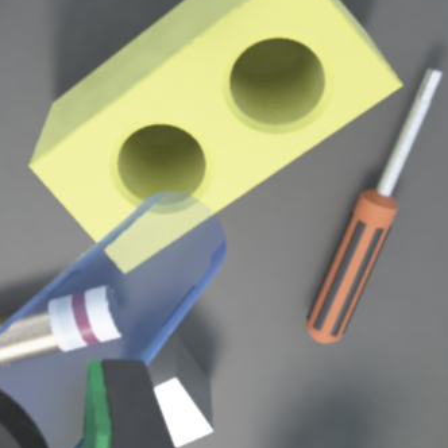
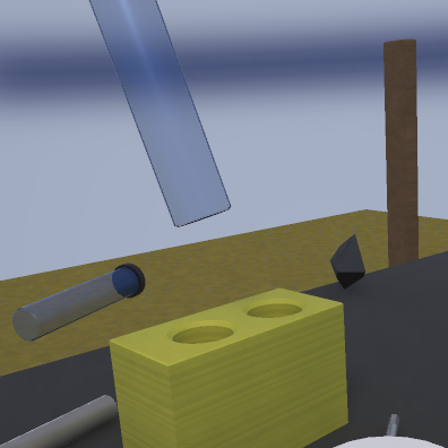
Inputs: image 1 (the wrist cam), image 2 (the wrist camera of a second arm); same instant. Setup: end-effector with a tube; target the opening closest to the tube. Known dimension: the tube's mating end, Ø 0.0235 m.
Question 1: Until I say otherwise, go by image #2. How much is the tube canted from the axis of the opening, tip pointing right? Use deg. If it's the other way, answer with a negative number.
14.9
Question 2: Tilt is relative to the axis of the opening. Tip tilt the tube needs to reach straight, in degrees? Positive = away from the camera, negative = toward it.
+7.9°
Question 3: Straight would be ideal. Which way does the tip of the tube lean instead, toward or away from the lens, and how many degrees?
Toward the lens, 7.9°
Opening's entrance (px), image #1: [161, 167]
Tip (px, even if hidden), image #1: [177, 238]
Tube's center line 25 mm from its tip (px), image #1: [145, 272]
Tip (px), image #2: [203, 218]
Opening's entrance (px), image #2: [202, 331]
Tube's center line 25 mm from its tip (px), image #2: [181, 157]
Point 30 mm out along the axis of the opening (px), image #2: [195, 259]
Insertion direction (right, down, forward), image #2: [0.05, 0.97, 0.25]
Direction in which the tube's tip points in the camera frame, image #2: [0.32, 0.93, 0.16]
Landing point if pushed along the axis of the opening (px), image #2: [214, 330]
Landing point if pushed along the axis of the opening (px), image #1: [178, 167]
